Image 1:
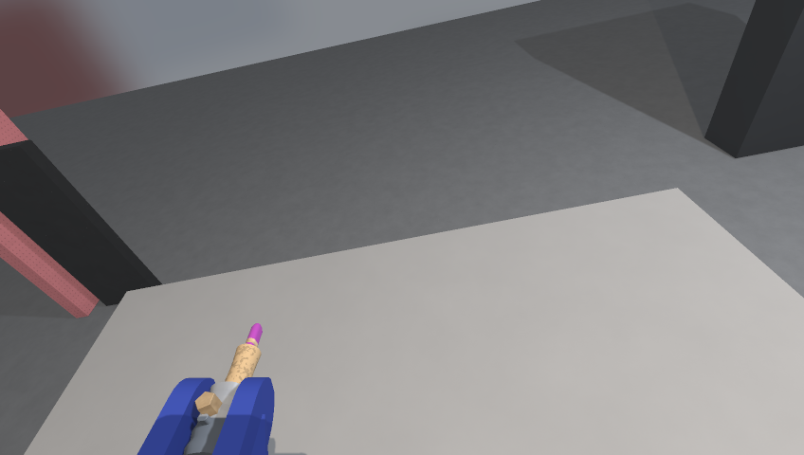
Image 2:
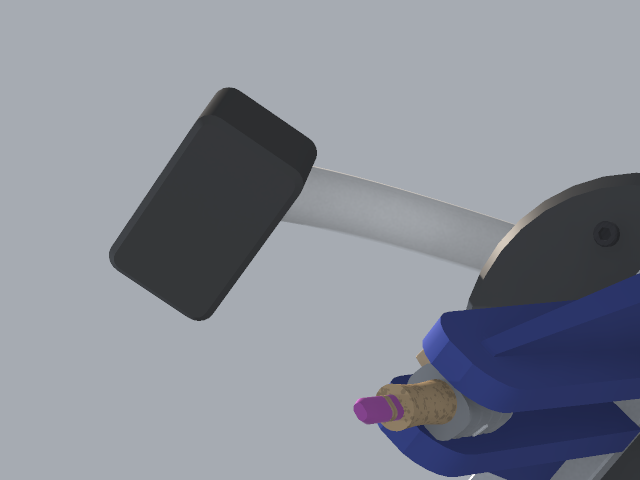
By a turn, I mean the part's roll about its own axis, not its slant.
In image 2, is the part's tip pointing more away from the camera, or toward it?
Toward
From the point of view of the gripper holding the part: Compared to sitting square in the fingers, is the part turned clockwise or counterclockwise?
Counterclockwise
